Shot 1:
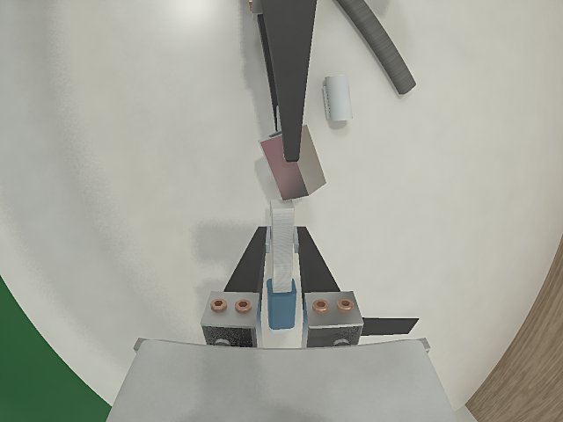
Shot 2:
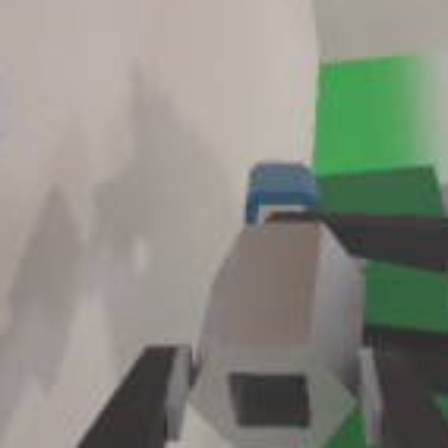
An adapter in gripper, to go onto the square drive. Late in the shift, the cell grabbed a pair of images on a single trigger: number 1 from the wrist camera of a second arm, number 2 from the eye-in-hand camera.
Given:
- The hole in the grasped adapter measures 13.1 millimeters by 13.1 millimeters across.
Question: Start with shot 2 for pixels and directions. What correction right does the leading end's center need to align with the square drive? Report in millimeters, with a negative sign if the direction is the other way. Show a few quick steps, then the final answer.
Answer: Leading end at (289, 275), square drive at (281, 311)
Gap along the axis ≈ 9.5 mm
Pushed straight on, it lands at (288, 260)
Its miss has a component of 7.7 px right
Scale that way ≈ 4.91 px/mm
Offset = 7.7 / 4.91 = 1.6 mm
Answer: -1.6

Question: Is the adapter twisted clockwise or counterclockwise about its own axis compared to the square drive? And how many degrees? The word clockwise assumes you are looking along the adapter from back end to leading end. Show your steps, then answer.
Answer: Across its leading end, its midline runs from (219, 276) to (360, 275)
Matched to the square drive, that would run from (218, 271) to (360, 280)
So it's rolled about 5° counterclockwise
Answer: 5° counterclockwise

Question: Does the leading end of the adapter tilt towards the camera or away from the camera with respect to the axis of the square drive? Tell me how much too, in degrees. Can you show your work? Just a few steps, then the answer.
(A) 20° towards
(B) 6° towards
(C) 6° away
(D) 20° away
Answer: Leading end at (289, 275)
30 mm back along its center line: (272, 386)
If it were straight, that would be at (290, 334)
The difference has a component of 56.9 px away from the camera
At about 5.52 px/mm, that's 56.9 / 5.52 = 10.3 mm
Its back end leans asin(10.3 / 30) = 20° that way, so its leading end points towards the camera
Answer: A

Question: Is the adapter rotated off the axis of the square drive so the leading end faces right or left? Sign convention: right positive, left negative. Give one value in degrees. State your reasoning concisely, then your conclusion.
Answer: Leading end at (289, 275)
30 mm back along its center line: (272, 386)
If it were straight, that would be at (290, 334)
The difference has a component of 18.3 px left
At about 6.02 px/mm, that's 18.3 / 6.02 = 3.0 mm
Its back end leans asin(3.0 / 30) = 6° that way, so its leading end points right
Answer: 6

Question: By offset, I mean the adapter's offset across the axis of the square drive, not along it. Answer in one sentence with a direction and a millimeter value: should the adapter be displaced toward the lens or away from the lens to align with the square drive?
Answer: It should be displaced 10.8 mm away from the lens.

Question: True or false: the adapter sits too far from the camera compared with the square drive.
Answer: False
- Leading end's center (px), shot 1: (301, 188)
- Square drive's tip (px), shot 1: (282, 203)
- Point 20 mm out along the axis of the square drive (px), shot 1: (282, 170)
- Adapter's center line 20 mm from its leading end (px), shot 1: (289, 155)
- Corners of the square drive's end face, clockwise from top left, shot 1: (270, 199), (291, 199), (294, 208), (272, 209)
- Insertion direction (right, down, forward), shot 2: [-0.01, -0.37, 0.93]
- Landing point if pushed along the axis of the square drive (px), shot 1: (301, 204)
